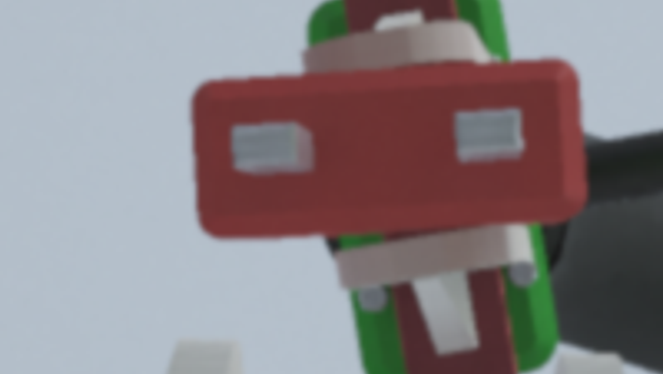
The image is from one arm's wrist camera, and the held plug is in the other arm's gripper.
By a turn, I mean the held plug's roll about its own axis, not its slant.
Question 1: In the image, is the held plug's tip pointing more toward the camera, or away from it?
toward
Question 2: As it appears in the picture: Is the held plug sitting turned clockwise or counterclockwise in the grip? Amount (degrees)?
clockwise, 6 deg
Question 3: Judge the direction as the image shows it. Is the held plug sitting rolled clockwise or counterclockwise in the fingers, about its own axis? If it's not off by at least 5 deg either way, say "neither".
clockwise
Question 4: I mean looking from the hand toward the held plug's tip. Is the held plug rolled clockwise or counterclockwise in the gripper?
counterclockwise
